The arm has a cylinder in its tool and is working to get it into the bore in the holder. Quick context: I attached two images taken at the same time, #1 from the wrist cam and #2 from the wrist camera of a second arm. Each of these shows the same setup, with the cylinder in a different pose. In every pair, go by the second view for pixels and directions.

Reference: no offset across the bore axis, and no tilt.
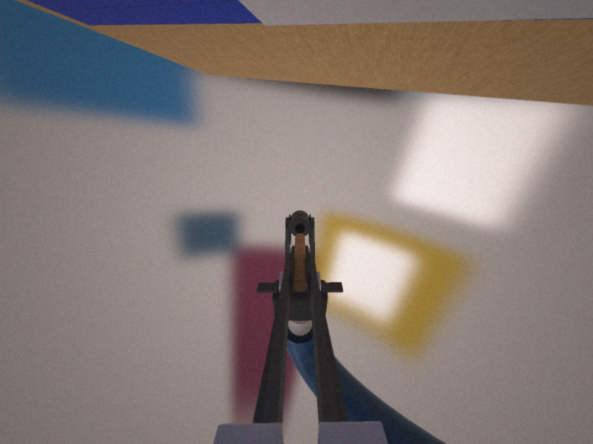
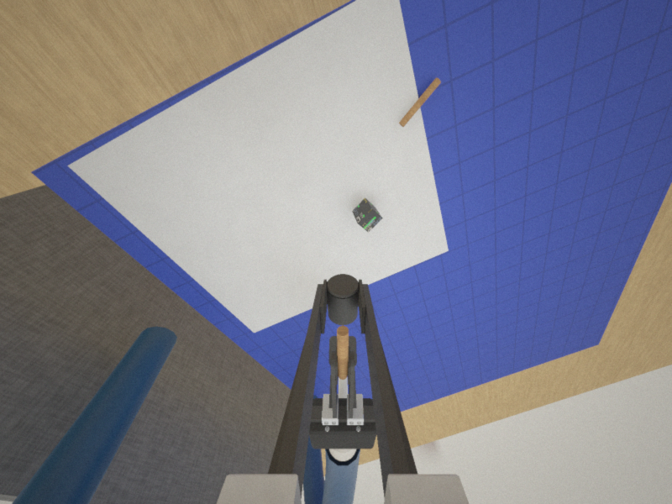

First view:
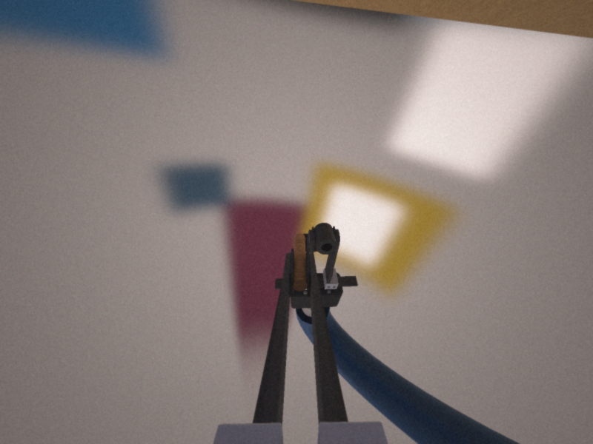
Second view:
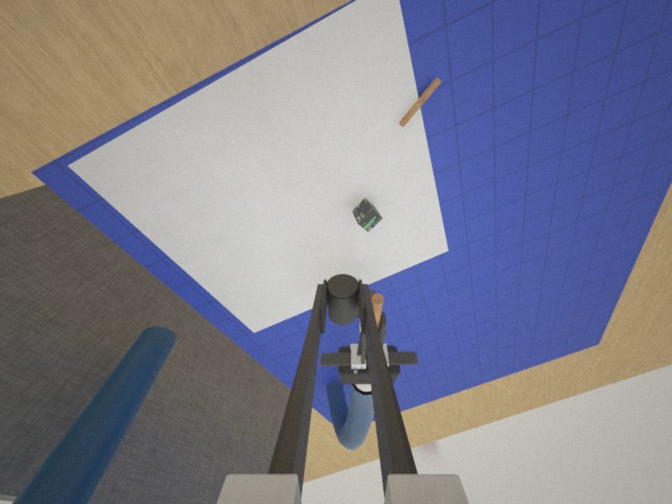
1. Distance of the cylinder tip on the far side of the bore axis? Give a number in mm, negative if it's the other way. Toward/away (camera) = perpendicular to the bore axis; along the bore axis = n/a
18
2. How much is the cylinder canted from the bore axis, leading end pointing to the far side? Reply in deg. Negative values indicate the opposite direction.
-14
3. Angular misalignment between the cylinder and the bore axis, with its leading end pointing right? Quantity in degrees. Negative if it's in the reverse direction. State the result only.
-1

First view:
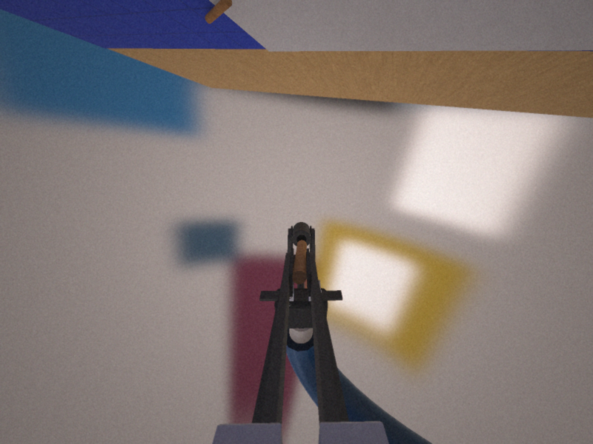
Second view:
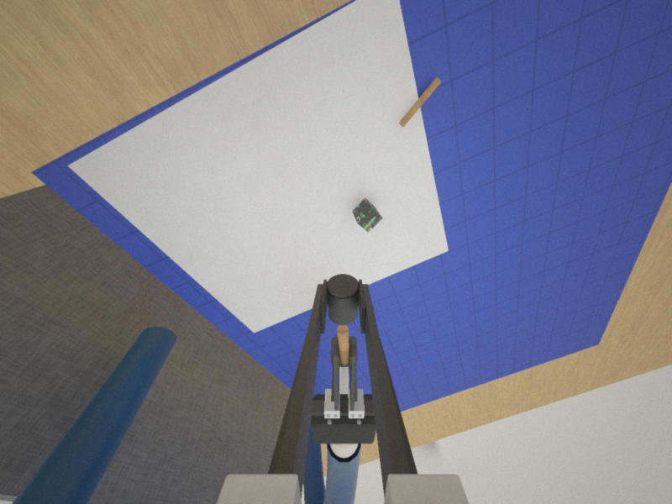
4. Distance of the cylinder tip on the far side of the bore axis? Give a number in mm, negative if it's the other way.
9
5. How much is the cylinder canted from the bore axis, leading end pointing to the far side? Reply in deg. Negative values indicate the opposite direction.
-9
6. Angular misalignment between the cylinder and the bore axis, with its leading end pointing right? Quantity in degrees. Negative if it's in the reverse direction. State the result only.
-2

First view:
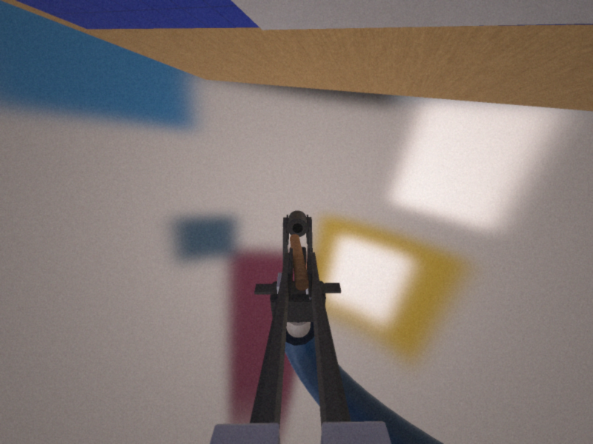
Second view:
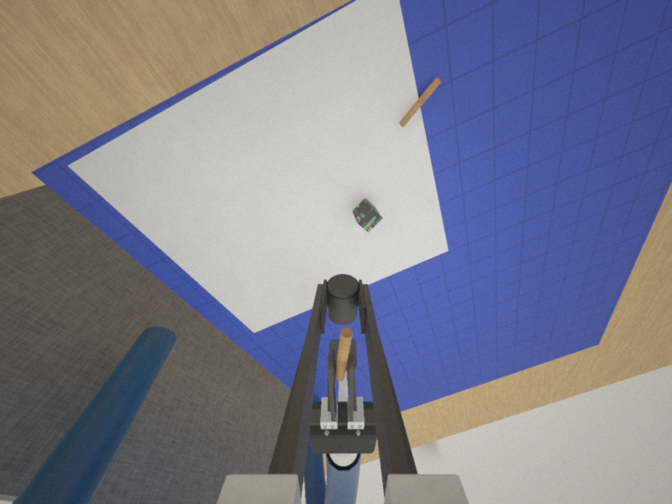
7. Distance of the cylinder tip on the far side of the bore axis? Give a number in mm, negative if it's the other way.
-1
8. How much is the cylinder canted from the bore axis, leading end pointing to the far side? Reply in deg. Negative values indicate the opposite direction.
0
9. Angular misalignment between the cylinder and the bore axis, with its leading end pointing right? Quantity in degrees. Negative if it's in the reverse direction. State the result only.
5

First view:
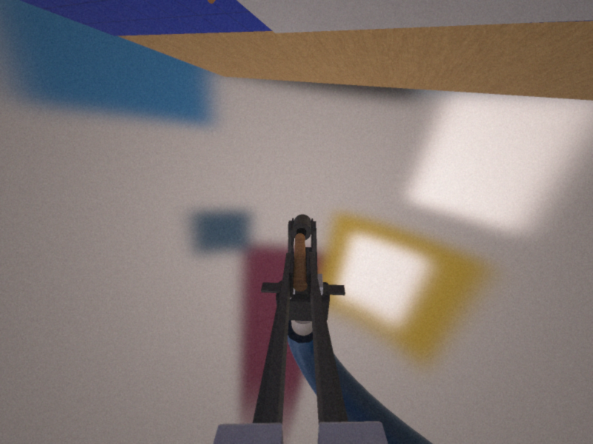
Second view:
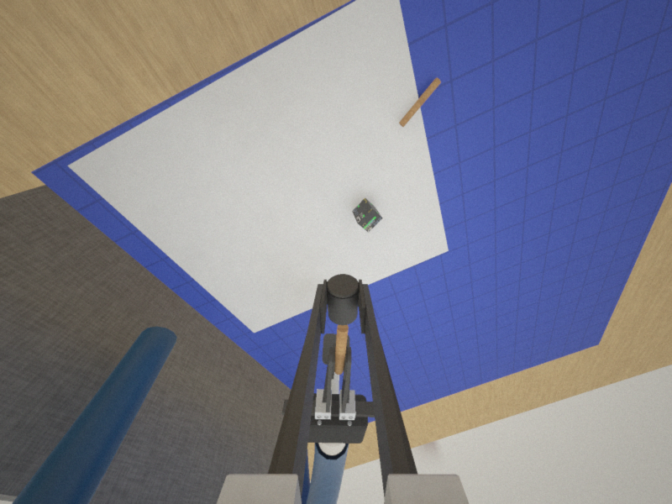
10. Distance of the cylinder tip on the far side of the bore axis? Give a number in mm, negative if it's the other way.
7
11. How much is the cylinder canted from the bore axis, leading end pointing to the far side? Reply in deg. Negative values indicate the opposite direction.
0
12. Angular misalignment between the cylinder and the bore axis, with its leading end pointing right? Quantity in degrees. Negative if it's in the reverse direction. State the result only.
3

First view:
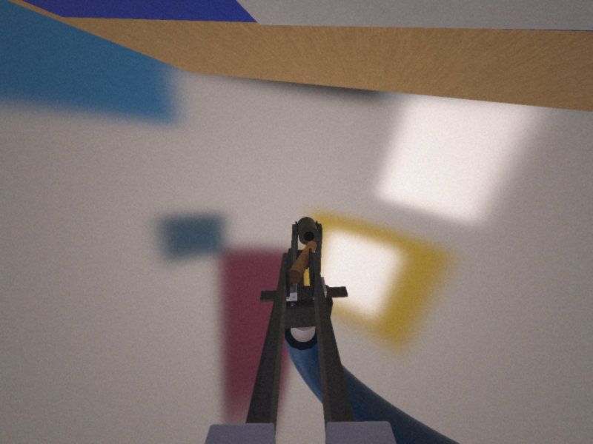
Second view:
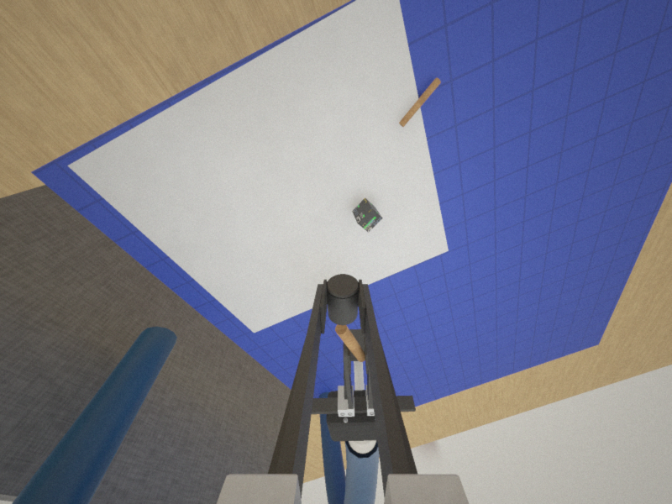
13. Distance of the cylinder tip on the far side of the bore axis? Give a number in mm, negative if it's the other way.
-2
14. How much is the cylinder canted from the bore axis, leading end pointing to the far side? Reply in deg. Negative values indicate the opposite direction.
-12
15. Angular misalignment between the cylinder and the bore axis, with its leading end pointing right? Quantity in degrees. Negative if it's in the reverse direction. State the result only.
-17
